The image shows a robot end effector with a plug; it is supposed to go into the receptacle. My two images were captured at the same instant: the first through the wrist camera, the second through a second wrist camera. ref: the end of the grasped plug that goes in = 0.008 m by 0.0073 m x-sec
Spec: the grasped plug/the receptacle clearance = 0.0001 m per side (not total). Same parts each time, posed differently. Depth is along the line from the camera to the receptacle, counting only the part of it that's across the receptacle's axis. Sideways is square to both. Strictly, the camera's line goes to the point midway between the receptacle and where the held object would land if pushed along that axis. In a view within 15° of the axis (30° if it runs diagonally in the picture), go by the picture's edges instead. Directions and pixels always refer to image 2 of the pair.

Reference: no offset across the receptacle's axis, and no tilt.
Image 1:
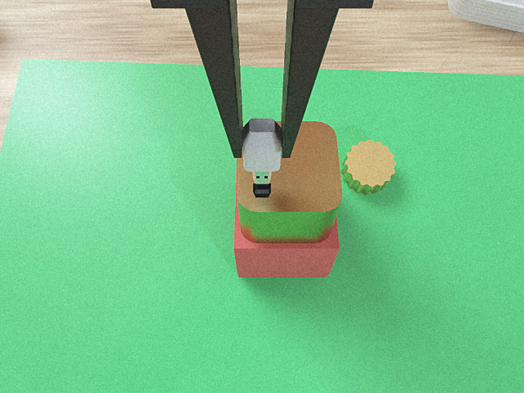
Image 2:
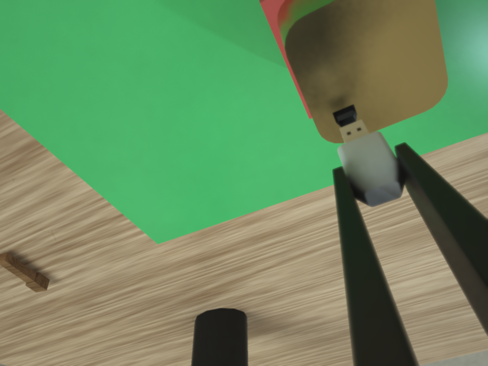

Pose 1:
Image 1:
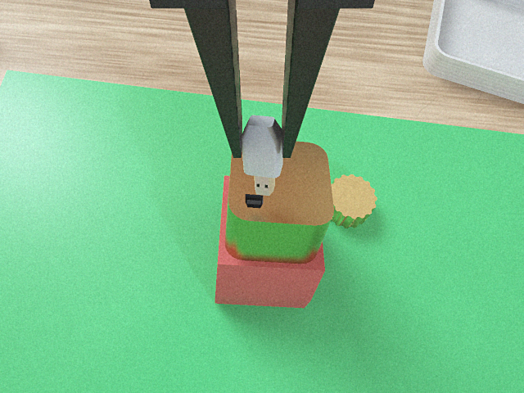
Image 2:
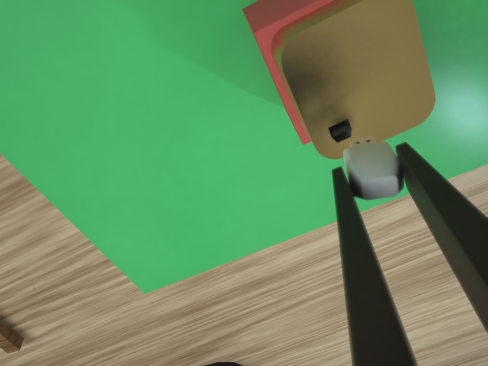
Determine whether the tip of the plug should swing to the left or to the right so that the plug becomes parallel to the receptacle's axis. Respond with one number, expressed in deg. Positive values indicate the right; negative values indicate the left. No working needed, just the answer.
-11
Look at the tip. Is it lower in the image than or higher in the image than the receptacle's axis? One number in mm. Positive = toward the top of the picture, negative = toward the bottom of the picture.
-1.3
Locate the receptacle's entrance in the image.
(341, 131)

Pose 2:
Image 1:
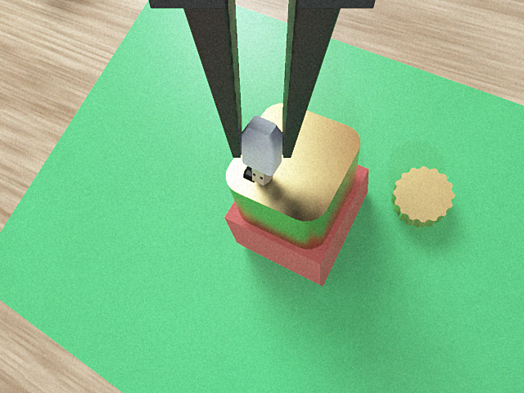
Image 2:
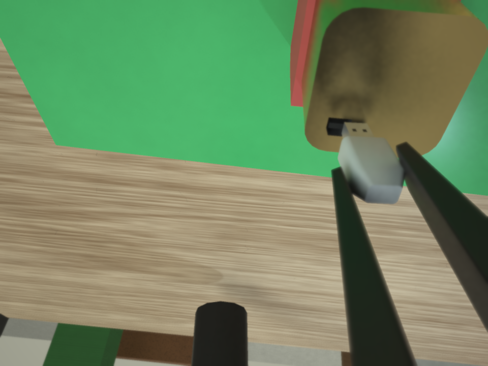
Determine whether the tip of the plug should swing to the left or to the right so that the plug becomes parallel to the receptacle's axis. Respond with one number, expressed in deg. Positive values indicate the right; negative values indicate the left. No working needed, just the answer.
6
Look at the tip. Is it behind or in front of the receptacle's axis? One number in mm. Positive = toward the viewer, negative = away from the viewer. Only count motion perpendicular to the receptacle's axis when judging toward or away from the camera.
-2.3
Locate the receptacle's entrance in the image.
(337, 127)

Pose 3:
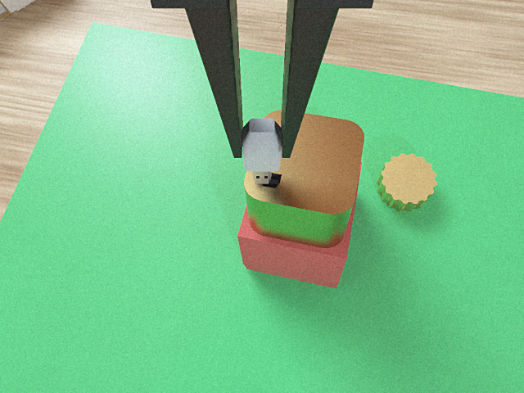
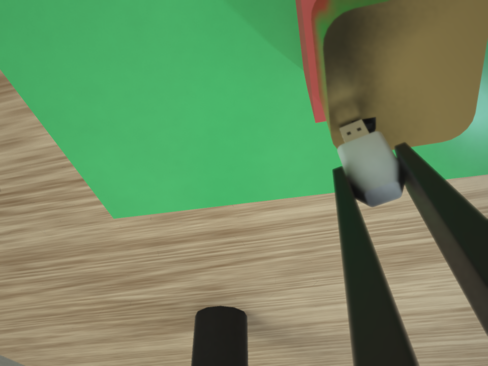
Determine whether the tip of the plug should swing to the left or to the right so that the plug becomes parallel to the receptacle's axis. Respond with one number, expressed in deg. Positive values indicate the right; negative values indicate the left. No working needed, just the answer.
2
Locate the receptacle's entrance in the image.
(364, 128)

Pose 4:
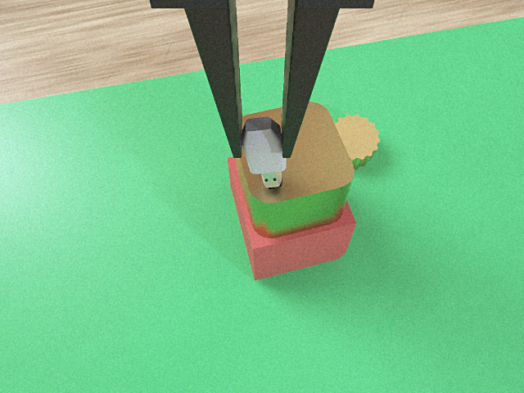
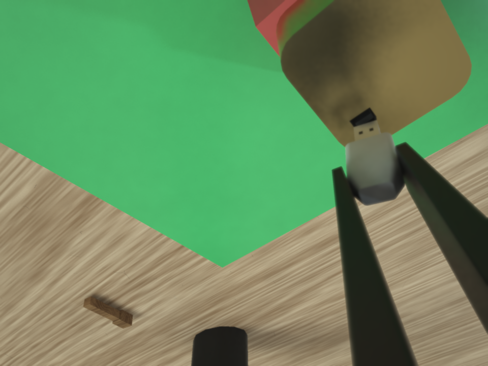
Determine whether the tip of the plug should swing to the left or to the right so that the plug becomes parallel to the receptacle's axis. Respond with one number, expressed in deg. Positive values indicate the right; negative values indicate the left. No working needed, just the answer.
-8
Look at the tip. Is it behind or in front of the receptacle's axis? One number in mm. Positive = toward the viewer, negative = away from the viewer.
-2.2
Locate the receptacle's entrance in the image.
(364, 121)

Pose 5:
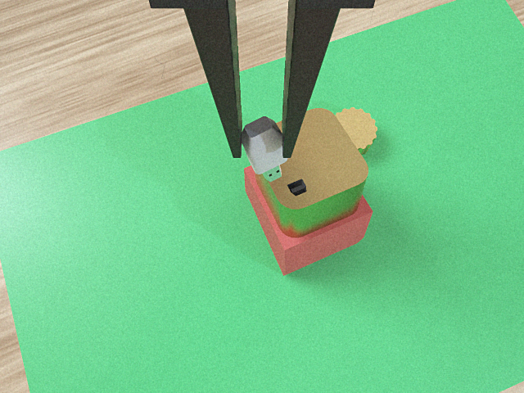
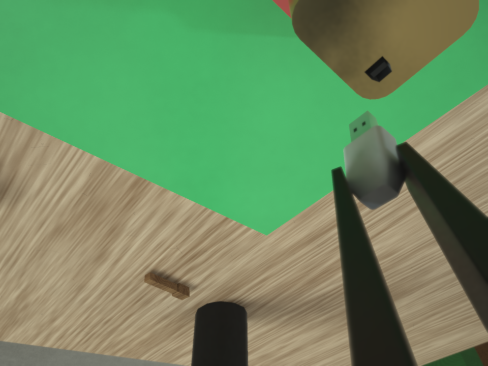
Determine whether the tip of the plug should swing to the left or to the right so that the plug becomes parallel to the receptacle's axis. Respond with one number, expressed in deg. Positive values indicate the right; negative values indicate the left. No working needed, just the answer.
-6
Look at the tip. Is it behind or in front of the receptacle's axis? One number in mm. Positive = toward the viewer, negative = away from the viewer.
-3.5
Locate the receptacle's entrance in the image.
(379, 70)
